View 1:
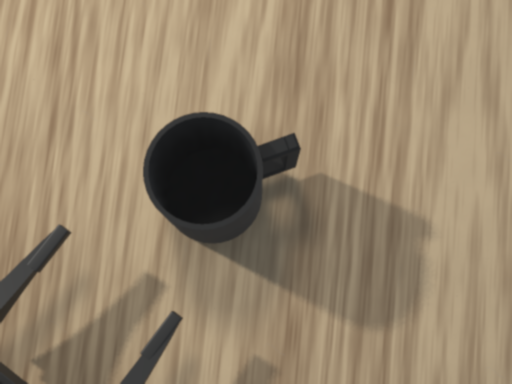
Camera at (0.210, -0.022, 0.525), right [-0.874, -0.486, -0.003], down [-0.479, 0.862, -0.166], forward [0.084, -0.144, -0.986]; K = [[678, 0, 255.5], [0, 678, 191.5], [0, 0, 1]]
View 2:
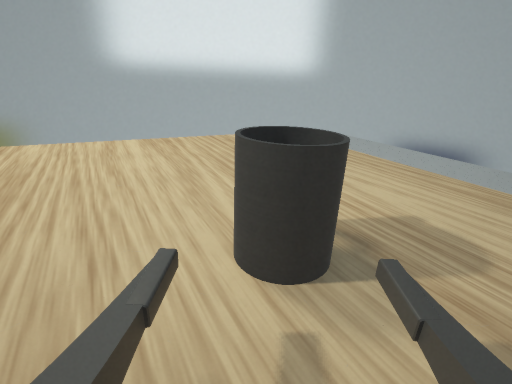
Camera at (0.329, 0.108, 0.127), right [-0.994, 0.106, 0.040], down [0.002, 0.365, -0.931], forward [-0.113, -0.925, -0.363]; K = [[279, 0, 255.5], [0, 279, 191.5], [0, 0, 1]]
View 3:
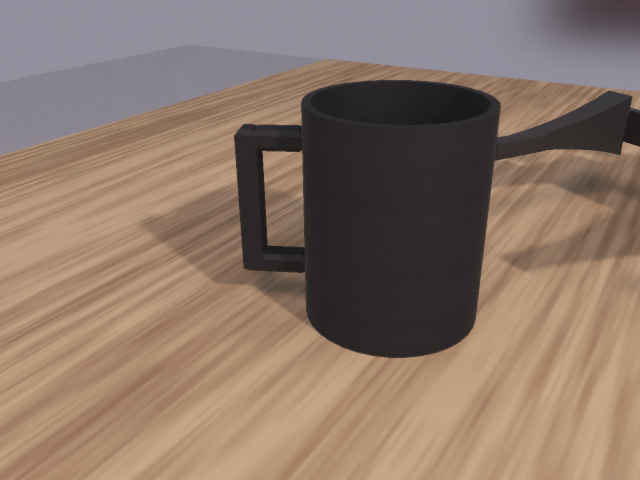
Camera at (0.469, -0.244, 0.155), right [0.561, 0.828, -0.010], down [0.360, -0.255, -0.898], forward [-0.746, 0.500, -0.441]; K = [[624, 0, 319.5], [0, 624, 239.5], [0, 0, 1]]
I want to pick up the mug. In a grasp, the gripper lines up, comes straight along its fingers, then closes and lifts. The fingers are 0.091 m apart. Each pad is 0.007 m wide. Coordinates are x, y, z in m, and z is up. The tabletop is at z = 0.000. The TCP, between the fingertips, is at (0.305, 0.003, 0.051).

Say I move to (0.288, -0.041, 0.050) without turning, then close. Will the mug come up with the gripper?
No

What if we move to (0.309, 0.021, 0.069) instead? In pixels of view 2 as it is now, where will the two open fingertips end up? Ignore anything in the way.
(156, 245) and (401, 257)

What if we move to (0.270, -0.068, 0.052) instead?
(244, 196) and (372, 202)

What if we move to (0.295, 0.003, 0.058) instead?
(199, 244) and (399, 253)

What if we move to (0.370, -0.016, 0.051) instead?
(49, 239) and (232, 248)
